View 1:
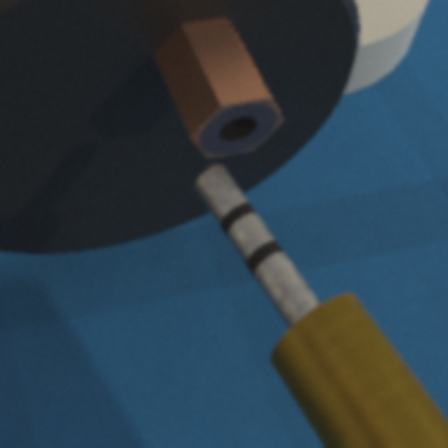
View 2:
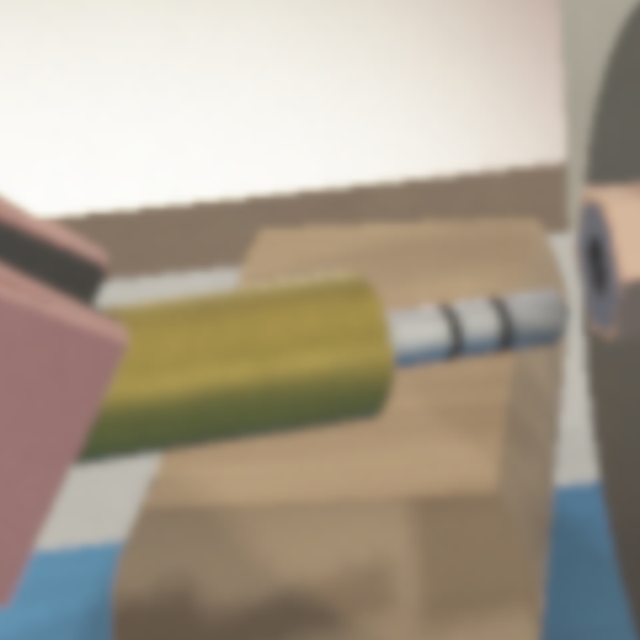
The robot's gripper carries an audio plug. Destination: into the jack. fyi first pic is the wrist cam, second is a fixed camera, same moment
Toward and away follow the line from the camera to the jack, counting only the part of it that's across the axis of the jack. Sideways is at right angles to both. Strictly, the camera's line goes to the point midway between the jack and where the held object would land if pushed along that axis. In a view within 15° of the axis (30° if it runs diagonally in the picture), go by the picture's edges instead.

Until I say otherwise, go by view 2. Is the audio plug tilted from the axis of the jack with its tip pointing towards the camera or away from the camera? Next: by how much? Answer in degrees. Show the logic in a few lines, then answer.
If it were straight, the audio plug would be seen about 74° from end-on
It's seen about 61° from end-on
Its tail end leans 74 - 61 = 13° towards the camera, so its tip points away from the camera
Final answer: 13° away
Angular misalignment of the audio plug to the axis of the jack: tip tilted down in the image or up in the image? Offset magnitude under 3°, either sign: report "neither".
neither
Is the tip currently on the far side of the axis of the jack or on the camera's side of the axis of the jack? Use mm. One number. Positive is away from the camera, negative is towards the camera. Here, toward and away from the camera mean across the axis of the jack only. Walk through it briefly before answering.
View 2: tip at [559, 316], jack at [597, 265]
View 1: tip at [206, 173], jack at [237, 128]
Let g be the gap along the axis, d the offset away from view 2's camera, and s the offset downward in view 2
s ≈ 2.8 mm
In view 2 it looks 2.7 mm out along the axis: 0.96 g + 0.29 d = 2.7
In view 1 it looks -4.7 mm across the axis (right is positive): -0.97 d - 0.23 s = -4.7
Solving: g = 1.5 mm, d = 4.2 mm
Final answer: 4.2
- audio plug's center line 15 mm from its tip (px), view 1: [322, 343]
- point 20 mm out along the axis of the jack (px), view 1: [361, 378]
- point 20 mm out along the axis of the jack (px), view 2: [281, 301]
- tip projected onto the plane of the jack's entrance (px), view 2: [583, 313]
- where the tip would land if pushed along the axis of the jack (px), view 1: [198, 156]
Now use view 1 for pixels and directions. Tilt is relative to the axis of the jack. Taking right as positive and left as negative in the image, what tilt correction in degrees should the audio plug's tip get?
12°
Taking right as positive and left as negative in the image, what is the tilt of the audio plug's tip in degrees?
-12°
